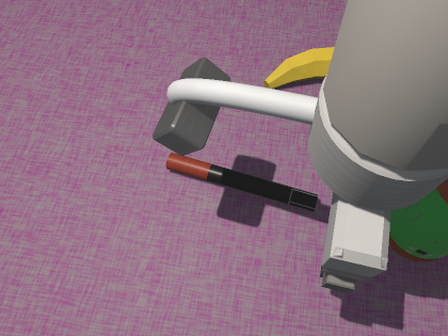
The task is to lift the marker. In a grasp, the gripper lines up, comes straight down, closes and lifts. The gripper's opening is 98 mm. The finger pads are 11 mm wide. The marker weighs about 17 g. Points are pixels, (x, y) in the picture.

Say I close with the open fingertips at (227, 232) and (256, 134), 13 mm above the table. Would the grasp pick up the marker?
No
